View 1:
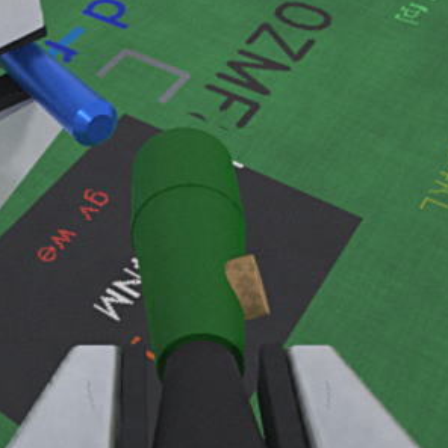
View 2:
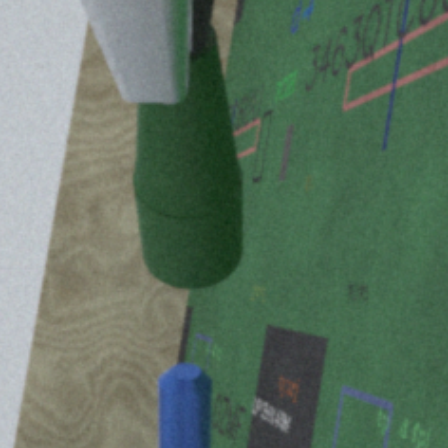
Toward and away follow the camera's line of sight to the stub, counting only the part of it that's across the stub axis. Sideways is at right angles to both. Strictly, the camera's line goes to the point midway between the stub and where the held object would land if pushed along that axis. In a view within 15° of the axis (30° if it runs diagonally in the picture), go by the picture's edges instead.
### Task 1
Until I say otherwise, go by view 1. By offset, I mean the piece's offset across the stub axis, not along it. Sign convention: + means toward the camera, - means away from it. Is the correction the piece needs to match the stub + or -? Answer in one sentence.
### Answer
The correction is +.
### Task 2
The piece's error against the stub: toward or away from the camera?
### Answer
Away
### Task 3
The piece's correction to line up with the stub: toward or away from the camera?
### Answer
Toward
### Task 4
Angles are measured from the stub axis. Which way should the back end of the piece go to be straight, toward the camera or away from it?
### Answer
Away from the camera, by 20°.
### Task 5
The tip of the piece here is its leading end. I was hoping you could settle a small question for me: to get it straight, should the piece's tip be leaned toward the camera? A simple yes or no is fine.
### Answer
Yes
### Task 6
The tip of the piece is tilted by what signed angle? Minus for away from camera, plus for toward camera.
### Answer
-20°
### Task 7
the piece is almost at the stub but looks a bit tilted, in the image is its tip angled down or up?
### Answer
its tip is angled up.
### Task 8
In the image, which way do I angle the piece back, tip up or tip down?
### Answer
Tip down
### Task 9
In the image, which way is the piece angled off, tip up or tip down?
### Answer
Tip up
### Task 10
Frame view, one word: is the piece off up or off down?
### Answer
up
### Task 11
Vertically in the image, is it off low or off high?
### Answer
High
